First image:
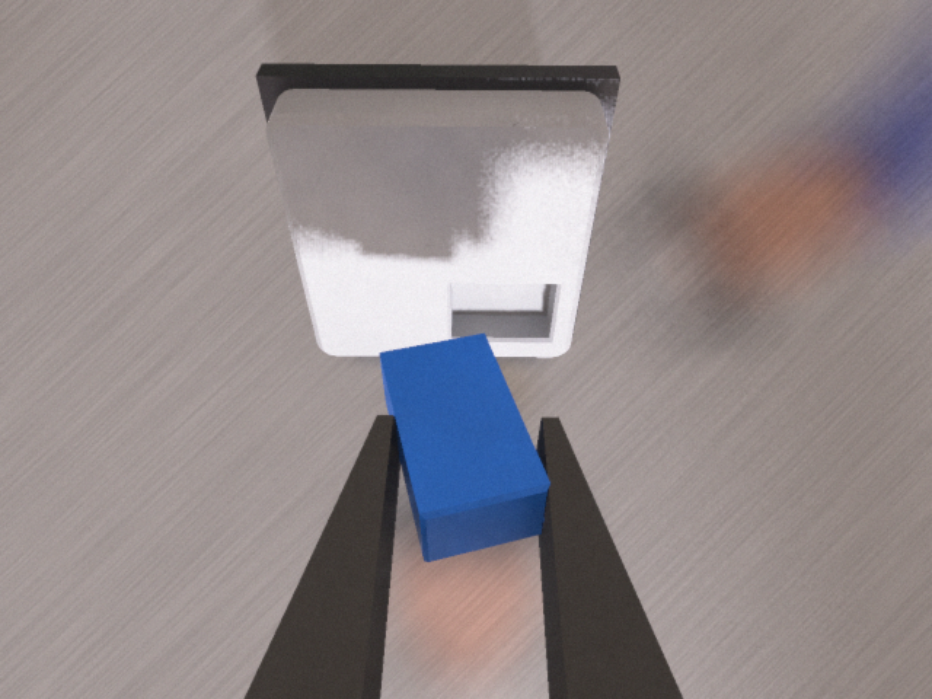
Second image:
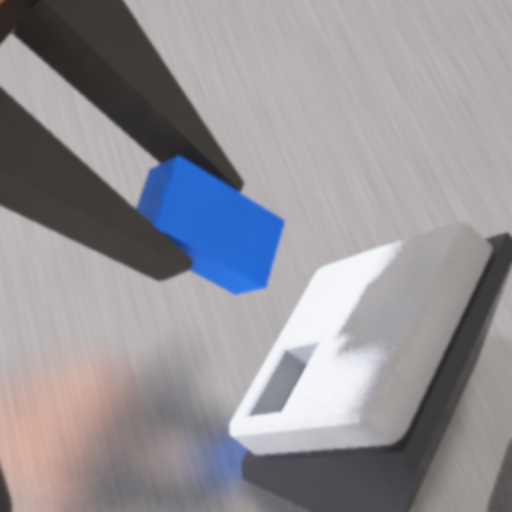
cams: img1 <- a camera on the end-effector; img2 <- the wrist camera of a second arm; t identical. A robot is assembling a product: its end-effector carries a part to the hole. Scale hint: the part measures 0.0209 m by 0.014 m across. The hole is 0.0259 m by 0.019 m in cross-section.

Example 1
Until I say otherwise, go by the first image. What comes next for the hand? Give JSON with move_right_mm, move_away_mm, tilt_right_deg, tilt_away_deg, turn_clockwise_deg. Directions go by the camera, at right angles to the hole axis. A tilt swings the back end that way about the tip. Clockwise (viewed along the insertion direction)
{"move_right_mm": 15.4, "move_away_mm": 16.7, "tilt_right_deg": -15, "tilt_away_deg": 5, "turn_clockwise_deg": 0}
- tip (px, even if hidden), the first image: (433, 365)
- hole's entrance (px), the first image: (502, 314)
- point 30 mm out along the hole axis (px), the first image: (506, 409)
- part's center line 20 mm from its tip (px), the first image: (458, 441)
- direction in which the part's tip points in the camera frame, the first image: [-0.26, -0.66, 0.71]
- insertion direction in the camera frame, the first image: [0.01, -0.74, 0.67]
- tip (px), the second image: (261, 259)
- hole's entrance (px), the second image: (282, 377)
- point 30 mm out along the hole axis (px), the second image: (209, 315)
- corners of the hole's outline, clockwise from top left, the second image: (283, 347), (320, 339), (281, 410), (245, 415)
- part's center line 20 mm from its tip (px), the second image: (205, 226)
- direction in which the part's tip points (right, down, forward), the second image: [0.76, 0.39, 0.52]
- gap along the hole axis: 31.6 mm
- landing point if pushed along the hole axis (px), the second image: (338, 328)
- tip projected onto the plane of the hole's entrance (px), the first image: (438, 263)
